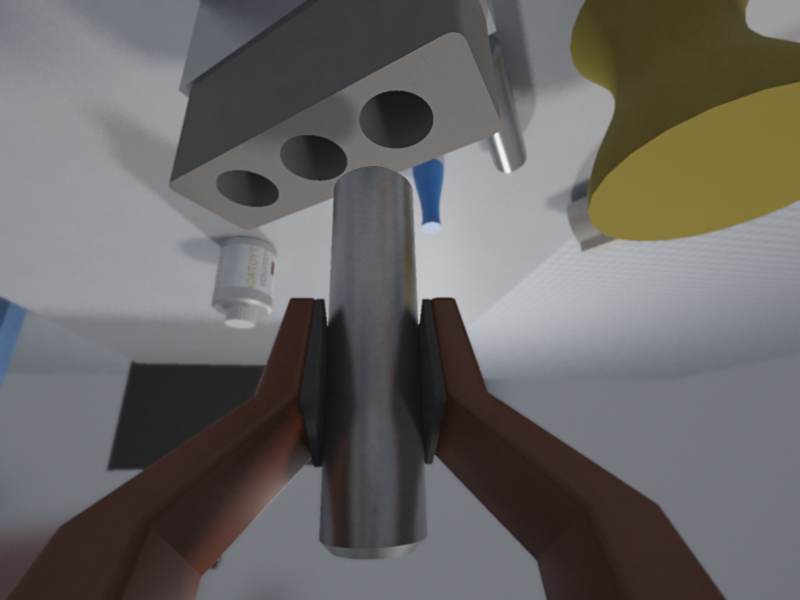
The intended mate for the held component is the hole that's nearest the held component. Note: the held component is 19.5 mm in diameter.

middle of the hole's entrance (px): (396, 121)
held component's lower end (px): (373, 187)
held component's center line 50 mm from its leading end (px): (373, 392)
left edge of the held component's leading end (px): (342, 187)
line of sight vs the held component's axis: 53°
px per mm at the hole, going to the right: 3.7
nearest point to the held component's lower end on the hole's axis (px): (397, 186)
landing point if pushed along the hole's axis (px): (373, 122)
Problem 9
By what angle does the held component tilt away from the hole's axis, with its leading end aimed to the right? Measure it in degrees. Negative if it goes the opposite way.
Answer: 0
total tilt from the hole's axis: 0°
